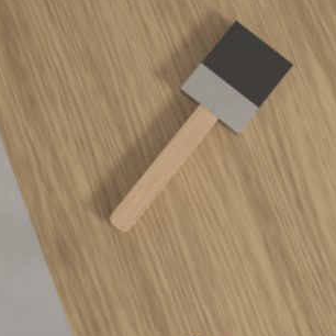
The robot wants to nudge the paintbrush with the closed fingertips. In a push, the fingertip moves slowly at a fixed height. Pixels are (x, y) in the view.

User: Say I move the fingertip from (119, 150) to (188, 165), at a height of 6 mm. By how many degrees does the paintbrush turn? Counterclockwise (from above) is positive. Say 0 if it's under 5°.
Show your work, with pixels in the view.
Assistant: In the view, it goes mostly right.
The center of mass is at (209, 111).
The push's line passes below the center of mass.
Pushing right, below the center of mass, turns it counterclockwise.
Answer: 19
